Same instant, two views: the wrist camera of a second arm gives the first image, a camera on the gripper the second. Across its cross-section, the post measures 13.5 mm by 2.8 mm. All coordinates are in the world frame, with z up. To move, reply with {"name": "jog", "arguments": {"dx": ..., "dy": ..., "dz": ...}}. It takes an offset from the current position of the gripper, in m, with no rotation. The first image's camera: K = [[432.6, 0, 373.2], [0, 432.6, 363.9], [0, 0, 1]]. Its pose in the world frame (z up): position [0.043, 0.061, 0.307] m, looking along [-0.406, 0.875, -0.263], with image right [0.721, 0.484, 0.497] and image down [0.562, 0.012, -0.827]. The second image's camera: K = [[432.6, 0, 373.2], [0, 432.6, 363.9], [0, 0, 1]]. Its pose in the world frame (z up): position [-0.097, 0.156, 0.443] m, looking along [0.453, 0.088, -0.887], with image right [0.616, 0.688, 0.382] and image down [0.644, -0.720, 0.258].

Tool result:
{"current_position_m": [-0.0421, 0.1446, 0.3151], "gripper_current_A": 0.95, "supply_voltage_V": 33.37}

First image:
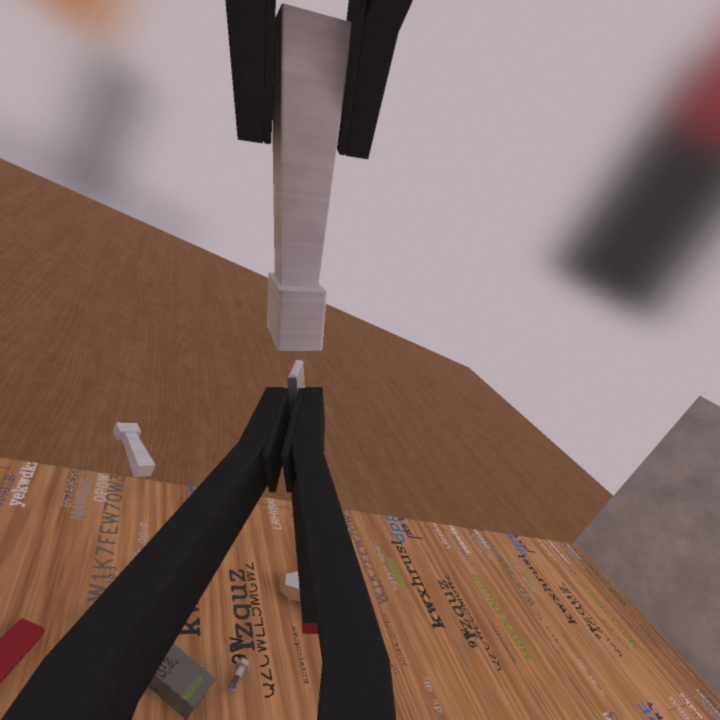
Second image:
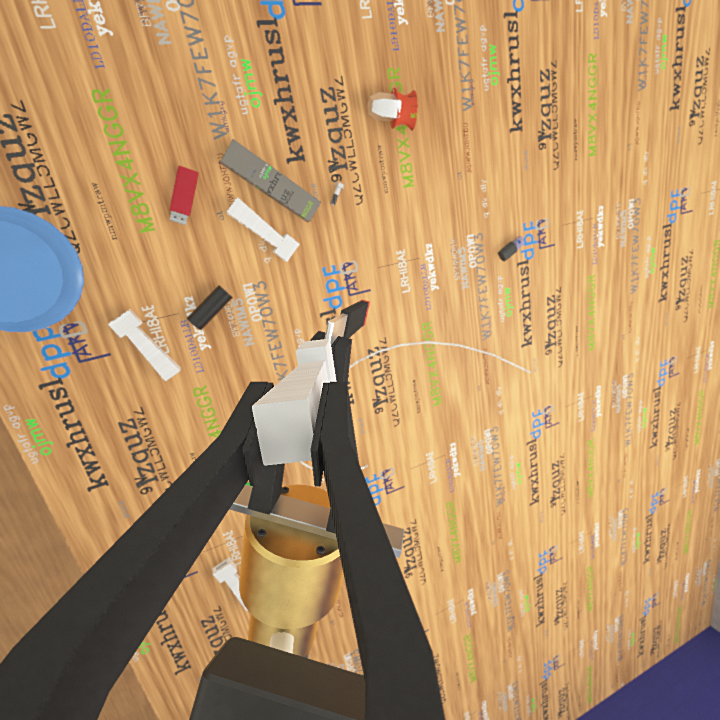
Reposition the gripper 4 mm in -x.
{"name": "jog", "arguments": {"dx": -0.0040, "dy": 0.0000, "dz": 0.0000}}
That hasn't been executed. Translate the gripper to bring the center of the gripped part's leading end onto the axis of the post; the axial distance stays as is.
{"name": "jog", "arguments": {"dx": -0.0074, "dy": 0.0075, "dz": -0.0003}}
